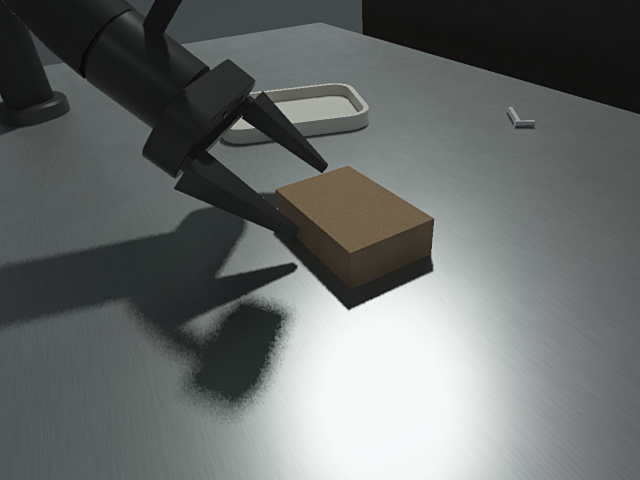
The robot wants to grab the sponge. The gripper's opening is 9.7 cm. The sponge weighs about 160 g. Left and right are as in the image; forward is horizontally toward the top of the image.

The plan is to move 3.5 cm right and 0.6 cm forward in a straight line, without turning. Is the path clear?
No.
